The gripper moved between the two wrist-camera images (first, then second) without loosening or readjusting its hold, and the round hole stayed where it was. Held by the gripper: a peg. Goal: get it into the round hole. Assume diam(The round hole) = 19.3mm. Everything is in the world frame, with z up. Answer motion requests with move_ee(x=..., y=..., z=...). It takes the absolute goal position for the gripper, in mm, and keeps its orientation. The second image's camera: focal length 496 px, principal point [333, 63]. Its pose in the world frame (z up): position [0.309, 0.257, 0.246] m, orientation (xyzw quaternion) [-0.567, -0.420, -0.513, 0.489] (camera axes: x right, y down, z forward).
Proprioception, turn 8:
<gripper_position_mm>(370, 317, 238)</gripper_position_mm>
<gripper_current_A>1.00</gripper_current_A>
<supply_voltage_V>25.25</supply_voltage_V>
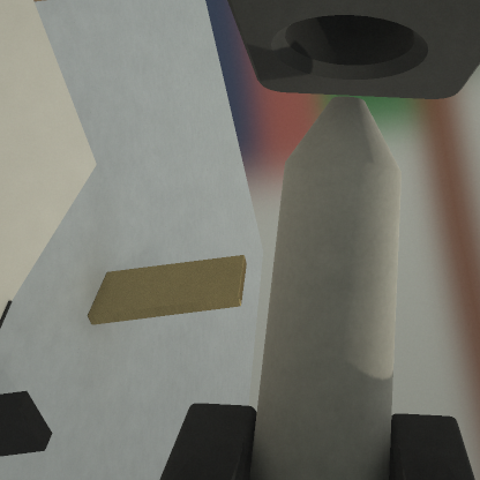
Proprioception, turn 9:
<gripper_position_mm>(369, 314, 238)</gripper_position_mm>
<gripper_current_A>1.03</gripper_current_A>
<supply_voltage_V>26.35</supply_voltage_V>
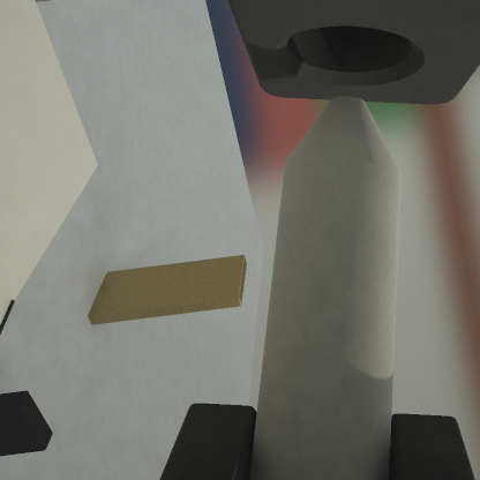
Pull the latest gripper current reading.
1.03 A

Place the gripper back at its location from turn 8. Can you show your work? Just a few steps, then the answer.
Now at (369, 314, 238)
Move by (1, 3, 0)
x: 369 + 1 = 370
y: 314 + 3 = 317
z: 238 + 0 = 238
=> move_ee(x=370, y=317, z=238)
